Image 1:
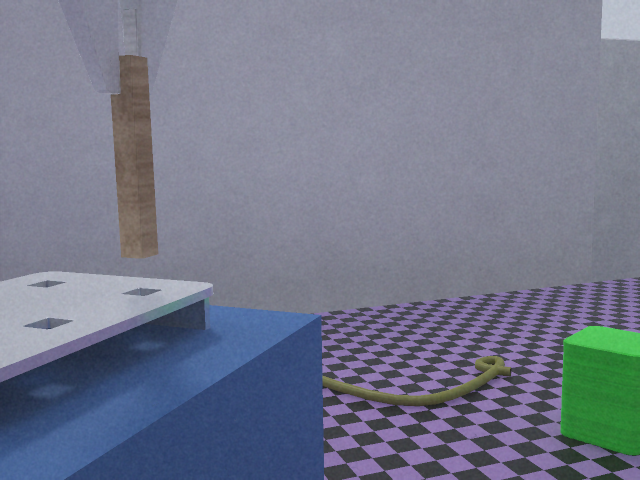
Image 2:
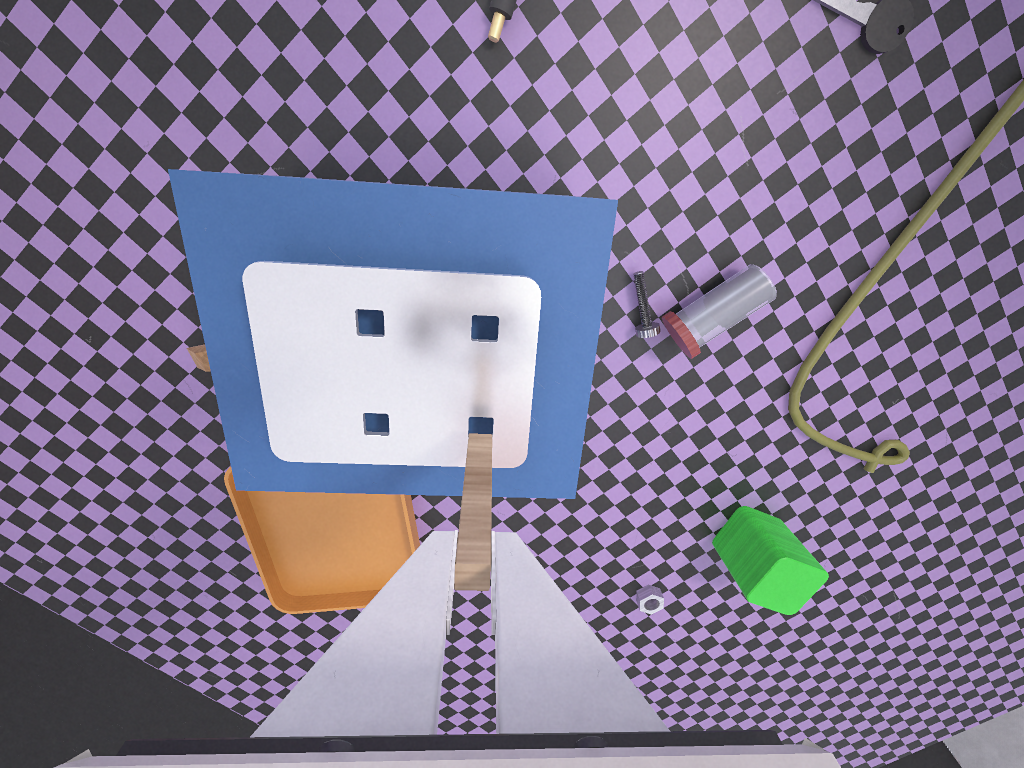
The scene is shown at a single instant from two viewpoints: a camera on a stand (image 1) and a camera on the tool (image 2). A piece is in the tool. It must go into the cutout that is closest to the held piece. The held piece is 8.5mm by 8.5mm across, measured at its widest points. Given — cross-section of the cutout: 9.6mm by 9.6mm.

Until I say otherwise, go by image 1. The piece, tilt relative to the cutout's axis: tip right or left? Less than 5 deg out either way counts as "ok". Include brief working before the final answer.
Tip at (140, 255)
50 mm back along its center line: (130, 95)
If it were straight, that would be at (130, 95)
The difference has a component of 0.7 px left
At about 3.37 px/mm, that's 0.7 / 3.37 = 0.2 mm
Its tail end leans asin(0.2 / 50) = 0° that way
Answer: ok
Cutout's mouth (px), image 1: (142, 291)
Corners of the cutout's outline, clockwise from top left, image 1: (120, 293), (139, 287), (163, 289), (145, 295)
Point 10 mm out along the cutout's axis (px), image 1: (140, 261)
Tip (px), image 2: (480, 444)
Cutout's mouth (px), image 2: (480, 428)
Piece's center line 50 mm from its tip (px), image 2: (474, 542)
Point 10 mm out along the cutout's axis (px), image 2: (480, 441)
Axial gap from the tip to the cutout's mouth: 11.7 mm
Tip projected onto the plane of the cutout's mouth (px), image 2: (480, 428)
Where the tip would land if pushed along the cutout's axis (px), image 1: (142, 291)
